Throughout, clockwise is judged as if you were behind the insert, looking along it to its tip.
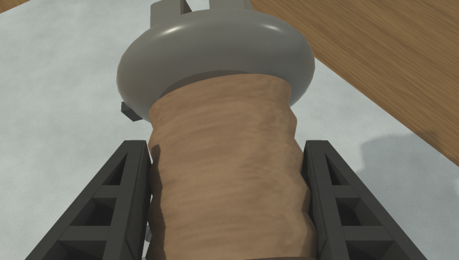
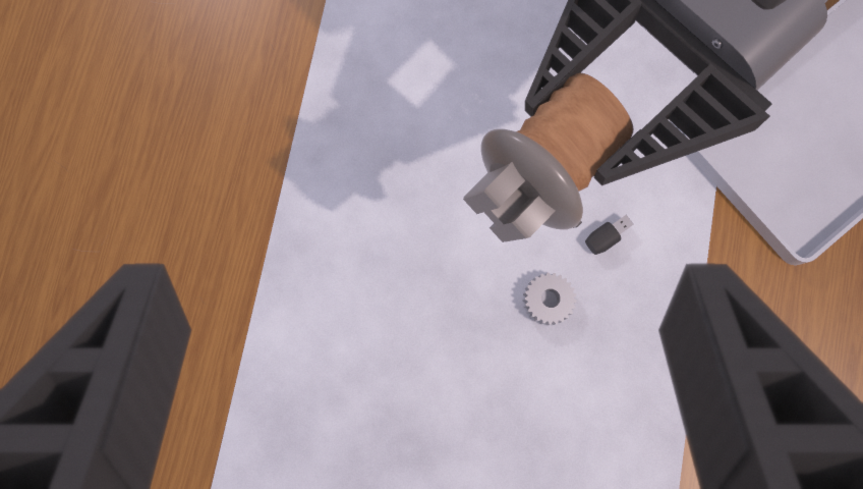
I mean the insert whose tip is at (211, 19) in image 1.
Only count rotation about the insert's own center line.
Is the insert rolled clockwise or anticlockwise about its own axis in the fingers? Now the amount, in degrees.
19° anticlockwise
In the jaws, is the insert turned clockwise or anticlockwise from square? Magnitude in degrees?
19° anticlockwise
